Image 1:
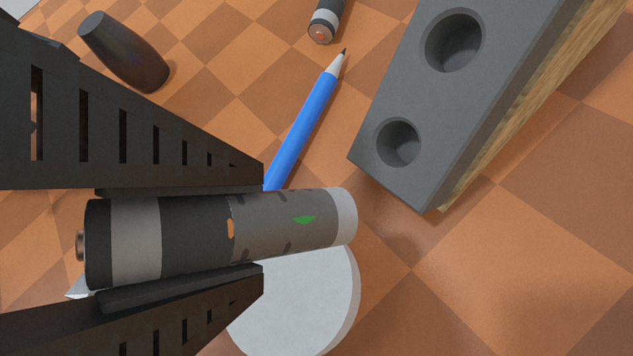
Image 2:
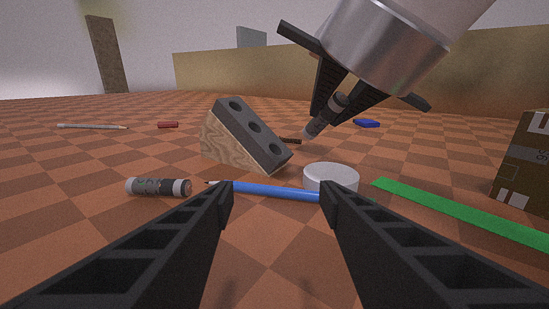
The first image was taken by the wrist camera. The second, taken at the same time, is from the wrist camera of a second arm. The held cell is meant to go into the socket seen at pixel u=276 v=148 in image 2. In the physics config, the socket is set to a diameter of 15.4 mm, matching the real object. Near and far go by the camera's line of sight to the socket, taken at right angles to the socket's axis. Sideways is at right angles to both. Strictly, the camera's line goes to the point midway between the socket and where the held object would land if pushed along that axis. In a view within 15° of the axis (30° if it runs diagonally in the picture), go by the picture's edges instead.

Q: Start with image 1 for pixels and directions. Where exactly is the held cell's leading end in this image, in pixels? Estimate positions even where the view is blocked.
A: [340, 215]
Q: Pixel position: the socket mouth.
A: [394, 144]
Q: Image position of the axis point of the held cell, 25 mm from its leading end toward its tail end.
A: [241, 226]
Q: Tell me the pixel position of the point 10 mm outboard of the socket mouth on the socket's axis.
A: [378, 145]
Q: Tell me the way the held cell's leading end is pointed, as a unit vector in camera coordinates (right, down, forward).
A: [0.84, -0.02, 0.55]
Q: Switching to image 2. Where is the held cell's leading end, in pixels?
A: [308, 133]
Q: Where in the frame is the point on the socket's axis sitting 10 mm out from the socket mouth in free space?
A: [281, 142]
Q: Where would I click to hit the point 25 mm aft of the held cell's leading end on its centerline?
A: [323, 117]
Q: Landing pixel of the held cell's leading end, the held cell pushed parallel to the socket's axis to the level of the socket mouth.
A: [289, 154]
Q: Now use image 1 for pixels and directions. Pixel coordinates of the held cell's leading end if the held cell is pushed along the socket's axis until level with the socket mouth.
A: [401, 195]
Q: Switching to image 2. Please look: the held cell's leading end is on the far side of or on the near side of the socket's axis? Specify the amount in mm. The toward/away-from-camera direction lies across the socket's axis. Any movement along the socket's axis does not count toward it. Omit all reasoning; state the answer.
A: 8.0 mm to the far side
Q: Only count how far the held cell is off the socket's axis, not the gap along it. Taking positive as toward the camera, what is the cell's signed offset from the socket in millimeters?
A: -8.0 mm
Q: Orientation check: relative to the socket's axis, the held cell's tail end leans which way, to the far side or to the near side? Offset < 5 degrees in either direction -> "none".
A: Near side
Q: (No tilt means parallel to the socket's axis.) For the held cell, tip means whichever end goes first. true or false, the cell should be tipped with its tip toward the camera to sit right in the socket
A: true
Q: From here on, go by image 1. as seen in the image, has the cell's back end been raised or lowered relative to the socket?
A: it's been raised.
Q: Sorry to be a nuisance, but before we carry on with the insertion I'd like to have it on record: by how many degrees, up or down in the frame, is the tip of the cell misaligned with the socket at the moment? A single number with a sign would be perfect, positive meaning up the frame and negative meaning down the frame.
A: -7.1°
